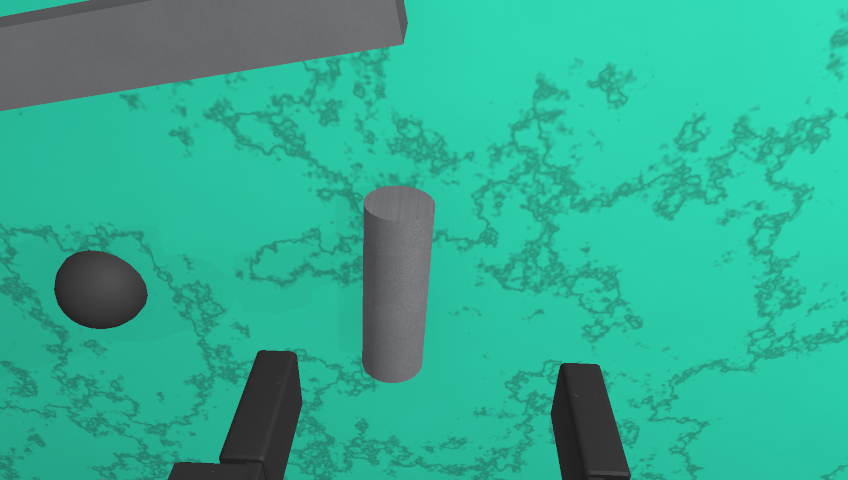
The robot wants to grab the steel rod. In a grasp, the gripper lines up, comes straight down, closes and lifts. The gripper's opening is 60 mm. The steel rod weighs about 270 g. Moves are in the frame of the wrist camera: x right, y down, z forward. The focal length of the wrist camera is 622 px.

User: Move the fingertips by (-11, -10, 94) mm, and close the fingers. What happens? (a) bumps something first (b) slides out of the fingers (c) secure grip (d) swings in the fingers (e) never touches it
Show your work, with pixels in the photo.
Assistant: Open fingertips: (320, 298) and (475, 304)
Their height above the table: 8 mm
Way in: clear.
The fingers overlap it by 17 mm from their tips.
Width at the pads: 24 mm
Once gripped, the pads press on it head-on.
Weight: about 270 g
Center of mass: (395, 288), 10 mm horizontally from the middle of where it's gripped
The pads can hold that.
Answer: c

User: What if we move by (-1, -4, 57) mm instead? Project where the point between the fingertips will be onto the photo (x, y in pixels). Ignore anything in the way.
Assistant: (424, 330)

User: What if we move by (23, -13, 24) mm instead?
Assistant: (511, 314)

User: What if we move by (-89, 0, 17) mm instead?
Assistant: (88, 368)

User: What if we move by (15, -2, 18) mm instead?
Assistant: (483, 359)
